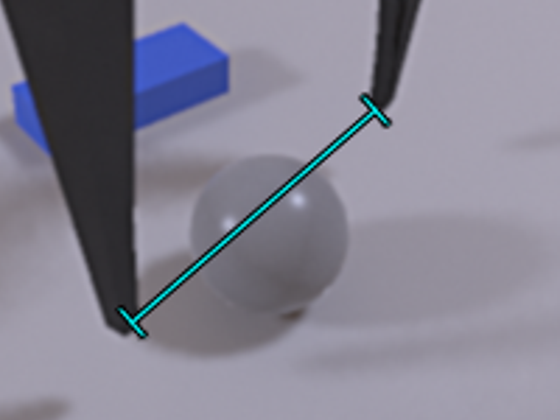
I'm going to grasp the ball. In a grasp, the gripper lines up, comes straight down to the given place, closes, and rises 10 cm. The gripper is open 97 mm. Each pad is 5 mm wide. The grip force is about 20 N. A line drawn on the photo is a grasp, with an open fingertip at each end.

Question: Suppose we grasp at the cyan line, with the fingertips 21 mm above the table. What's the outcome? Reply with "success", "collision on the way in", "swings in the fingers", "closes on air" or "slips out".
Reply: success
